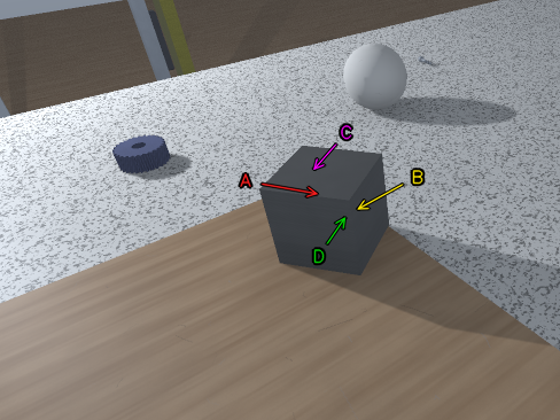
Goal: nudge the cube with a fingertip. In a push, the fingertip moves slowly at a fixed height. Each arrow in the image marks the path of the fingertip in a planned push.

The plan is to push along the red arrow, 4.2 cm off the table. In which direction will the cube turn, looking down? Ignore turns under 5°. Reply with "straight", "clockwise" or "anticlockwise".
straight

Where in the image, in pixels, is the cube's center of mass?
(330, 208)

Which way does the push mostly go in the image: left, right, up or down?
right
